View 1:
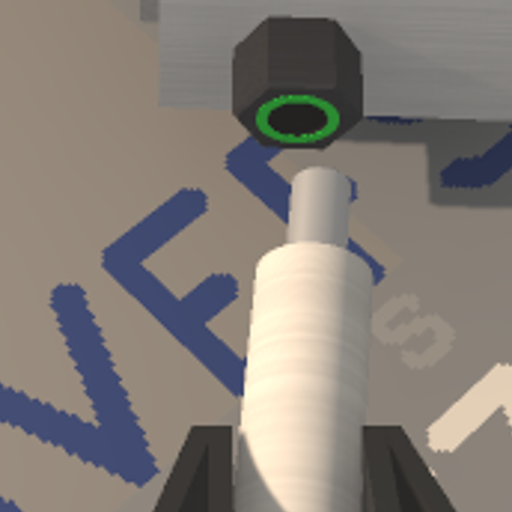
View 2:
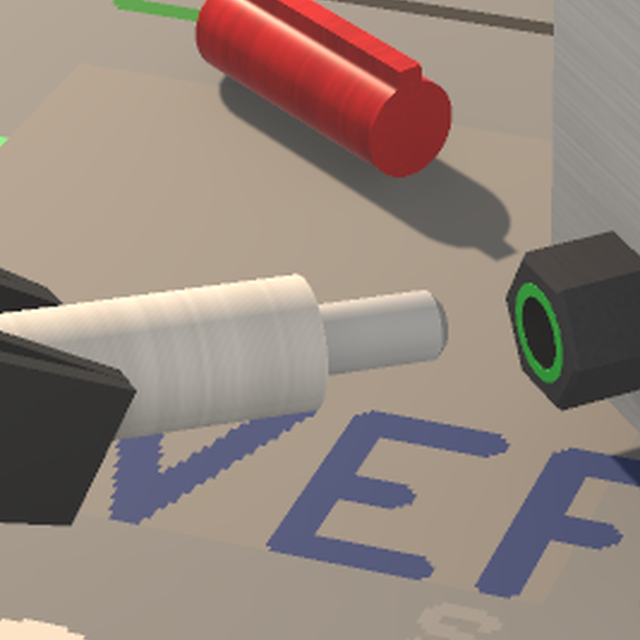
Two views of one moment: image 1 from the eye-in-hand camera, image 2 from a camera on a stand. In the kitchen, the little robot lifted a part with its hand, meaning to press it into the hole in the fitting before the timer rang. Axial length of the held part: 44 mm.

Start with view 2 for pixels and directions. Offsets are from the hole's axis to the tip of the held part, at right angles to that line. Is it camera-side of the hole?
Yes.
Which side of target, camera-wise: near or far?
Near.
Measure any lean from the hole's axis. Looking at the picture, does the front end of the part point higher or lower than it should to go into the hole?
lower
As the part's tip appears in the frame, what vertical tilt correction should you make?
Tip tilted up
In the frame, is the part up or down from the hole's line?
It's up from the line in the frame.
